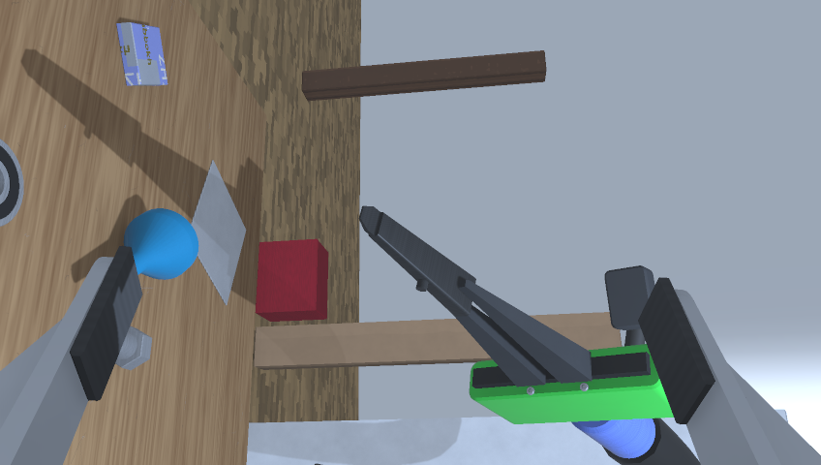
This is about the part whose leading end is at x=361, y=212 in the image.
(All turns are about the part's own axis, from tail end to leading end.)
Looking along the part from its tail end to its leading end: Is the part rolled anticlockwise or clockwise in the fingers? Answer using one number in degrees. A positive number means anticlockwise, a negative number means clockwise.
7
